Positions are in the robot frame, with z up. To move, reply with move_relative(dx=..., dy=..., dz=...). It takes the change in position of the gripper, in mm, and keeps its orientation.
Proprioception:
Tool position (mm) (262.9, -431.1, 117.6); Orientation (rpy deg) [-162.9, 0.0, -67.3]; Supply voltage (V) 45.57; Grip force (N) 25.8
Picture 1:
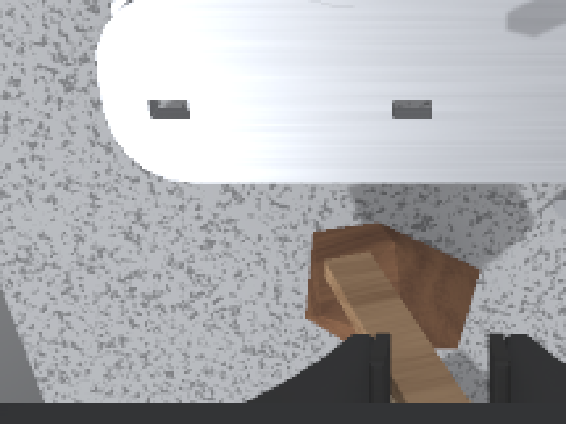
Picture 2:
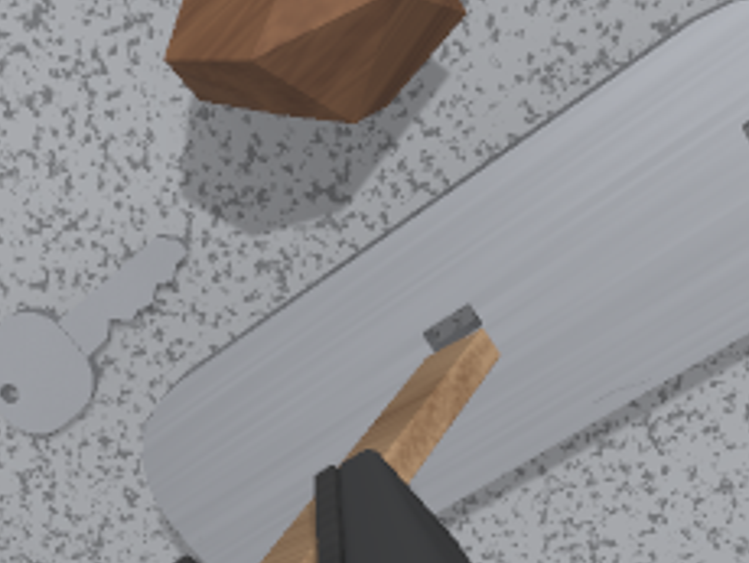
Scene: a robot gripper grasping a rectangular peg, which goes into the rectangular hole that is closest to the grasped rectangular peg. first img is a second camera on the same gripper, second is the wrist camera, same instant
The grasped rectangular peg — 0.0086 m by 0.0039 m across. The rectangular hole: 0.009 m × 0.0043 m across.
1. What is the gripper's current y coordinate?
-431.1
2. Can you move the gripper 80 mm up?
move_relative(dx=0.0, dy=0.0, dz=80.0)
